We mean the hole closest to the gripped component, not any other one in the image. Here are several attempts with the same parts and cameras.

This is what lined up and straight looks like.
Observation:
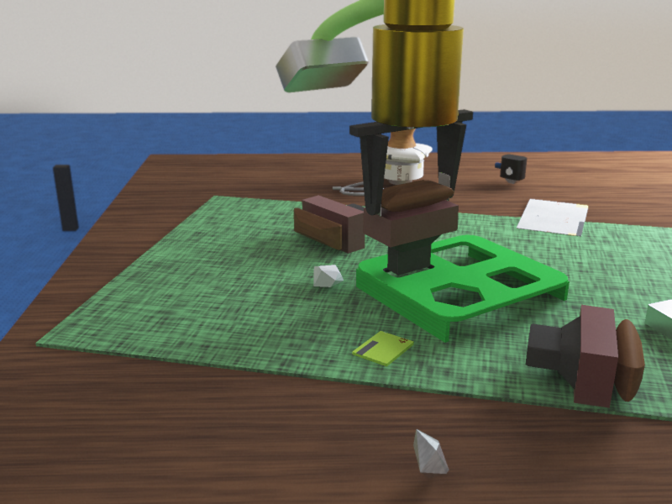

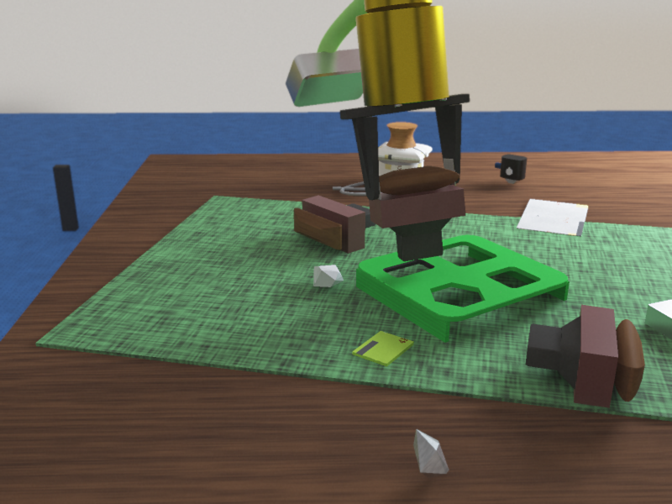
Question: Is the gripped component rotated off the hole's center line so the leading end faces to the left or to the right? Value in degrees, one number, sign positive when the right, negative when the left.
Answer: 7

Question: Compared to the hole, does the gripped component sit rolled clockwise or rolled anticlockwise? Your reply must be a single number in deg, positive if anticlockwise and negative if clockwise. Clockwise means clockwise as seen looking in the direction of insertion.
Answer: -20

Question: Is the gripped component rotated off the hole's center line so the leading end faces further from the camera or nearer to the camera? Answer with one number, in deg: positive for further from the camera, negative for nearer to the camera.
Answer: -8

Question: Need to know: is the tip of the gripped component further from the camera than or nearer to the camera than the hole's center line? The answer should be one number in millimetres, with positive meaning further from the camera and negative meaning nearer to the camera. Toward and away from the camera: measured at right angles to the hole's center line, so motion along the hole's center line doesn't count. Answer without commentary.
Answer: -3.6

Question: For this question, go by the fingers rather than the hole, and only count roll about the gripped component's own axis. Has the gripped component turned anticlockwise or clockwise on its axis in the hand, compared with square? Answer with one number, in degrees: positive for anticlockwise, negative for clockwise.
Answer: -14

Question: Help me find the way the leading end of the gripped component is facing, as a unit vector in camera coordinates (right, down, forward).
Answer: [0.11, 0.96, 0.24]

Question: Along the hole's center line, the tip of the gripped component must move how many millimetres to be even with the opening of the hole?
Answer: 10.6 mm

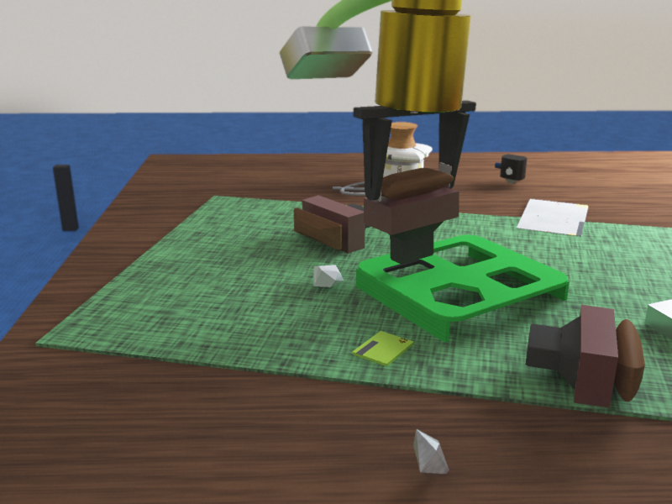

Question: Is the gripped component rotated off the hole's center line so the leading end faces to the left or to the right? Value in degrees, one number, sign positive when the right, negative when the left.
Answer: 3

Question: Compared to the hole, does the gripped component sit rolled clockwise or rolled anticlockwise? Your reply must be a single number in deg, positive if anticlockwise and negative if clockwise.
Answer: 0

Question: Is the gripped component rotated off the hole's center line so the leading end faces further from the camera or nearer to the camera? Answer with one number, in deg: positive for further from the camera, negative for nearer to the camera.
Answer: -2

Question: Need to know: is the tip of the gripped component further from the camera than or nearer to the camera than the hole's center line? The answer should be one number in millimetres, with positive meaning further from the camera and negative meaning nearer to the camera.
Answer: -0.7

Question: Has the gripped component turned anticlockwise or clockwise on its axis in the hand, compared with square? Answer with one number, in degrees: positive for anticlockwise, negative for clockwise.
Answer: 0

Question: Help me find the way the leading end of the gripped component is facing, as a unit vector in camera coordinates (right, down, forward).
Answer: [0.04, 0.93, 0.35]

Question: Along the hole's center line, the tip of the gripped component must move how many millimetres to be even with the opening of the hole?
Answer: 8.5 mm

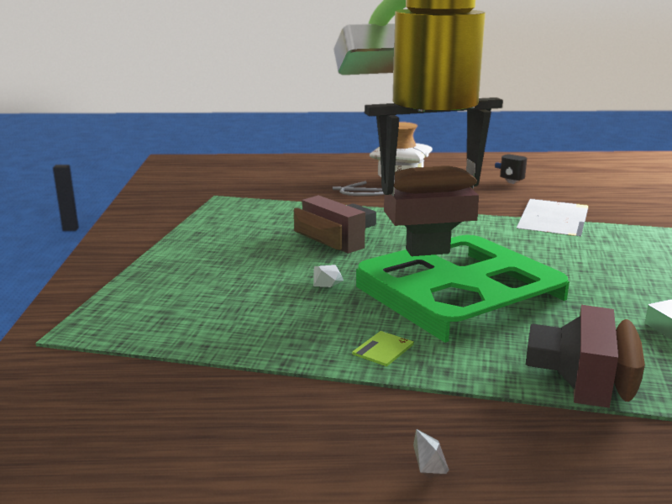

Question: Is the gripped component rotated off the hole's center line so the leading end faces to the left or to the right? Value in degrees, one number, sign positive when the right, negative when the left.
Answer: 0

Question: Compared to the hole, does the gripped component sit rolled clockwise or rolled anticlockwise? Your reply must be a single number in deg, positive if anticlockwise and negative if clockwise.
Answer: -23

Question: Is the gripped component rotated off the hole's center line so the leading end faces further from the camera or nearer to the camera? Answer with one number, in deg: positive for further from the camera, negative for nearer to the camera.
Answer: 0

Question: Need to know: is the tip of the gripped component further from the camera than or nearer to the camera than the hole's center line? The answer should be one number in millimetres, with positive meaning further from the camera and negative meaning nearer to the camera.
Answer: 10.0

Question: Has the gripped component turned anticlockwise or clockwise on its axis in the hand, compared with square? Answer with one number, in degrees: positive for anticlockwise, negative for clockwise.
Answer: -7

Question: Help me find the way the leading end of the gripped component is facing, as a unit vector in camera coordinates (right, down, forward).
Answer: [0.00, 0.92, 0.39]

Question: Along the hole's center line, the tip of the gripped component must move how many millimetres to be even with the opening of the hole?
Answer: 8.8 mm

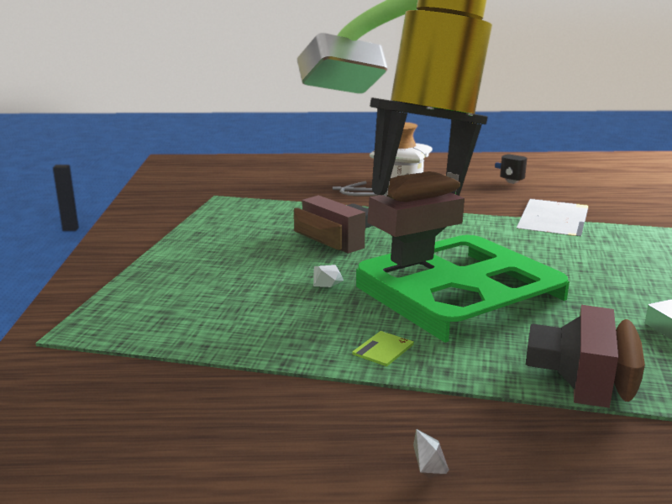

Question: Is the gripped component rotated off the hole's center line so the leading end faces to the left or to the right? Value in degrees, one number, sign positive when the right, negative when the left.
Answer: -2

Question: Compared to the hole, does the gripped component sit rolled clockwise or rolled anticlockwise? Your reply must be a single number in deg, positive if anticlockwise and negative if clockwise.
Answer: 0

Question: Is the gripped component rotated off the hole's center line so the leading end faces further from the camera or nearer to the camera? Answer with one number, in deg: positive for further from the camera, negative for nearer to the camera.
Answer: -1

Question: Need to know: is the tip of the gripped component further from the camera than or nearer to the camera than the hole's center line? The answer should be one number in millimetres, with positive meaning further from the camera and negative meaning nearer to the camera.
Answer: -1.6

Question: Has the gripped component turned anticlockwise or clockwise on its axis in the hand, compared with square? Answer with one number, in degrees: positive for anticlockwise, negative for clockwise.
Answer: 0

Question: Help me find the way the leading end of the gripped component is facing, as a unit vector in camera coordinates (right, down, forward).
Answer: [-0.04, 0.93, 0.38]

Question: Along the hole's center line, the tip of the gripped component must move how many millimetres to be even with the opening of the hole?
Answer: 7.0 mm

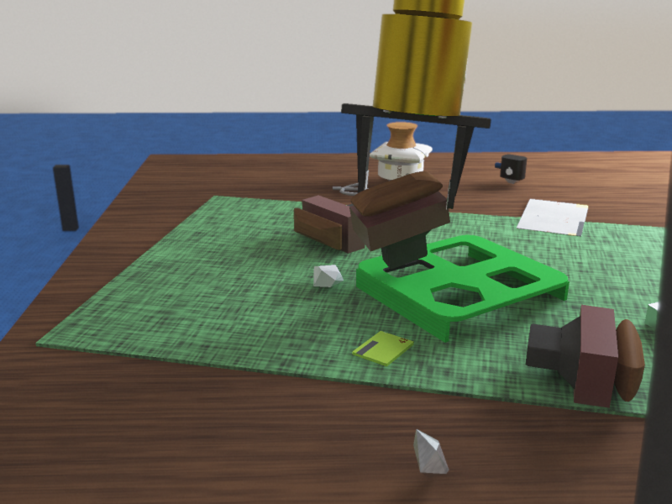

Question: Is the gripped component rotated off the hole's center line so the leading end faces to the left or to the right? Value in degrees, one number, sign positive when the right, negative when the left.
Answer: 8

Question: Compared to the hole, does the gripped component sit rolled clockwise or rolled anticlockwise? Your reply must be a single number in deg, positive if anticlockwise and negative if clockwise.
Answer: -13

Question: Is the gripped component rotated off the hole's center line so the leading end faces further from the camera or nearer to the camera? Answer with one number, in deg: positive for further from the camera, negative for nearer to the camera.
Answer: 14

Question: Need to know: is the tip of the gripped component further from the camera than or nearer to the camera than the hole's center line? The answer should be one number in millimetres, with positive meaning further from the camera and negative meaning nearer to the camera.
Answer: -2.5

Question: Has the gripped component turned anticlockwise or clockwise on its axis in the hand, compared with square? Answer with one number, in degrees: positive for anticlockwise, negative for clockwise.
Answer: 31

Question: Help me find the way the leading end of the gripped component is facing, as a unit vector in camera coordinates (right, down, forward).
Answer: [0.16, 0.80, 0.58]

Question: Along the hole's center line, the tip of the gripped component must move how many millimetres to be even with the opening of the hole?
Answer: 8.3 mm

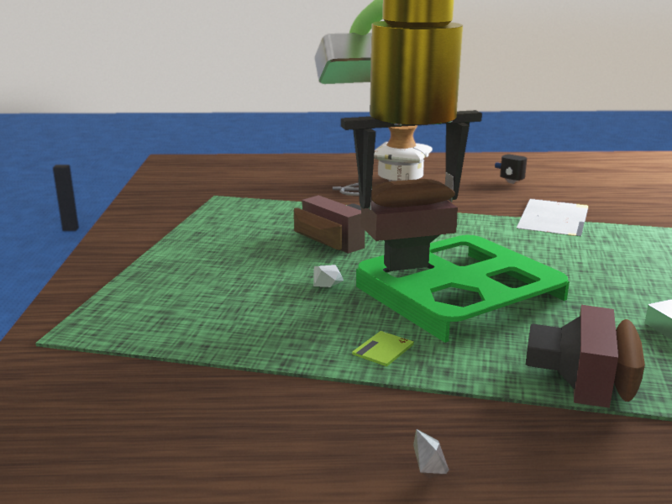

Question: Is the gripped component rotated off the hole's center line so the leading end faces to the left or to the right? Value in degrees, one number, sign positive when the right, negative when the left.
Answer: 0

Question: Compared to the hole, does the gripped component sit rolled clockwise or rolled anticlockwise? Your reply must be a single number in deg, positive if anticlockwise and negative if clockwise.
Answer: -16

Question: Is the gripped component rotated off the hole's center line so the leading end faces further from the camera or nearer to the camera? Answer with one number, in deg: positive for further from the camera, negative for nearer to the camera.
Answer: -1

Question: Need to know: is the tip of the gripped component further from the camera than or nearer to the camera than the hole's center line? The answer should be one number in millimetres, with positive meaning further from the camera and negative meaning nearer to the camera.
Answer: -1.4

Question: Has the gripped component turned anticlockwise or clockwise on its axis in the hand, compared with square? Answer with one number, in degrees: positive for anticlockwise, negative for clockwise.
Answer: 0

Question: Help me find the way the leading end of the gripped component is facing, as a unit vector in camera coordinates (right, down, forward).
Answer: [-0.01, 0.93, 0.38]

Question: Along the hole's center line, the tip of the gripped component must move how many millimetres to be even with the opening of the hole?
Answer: 2.1 mm
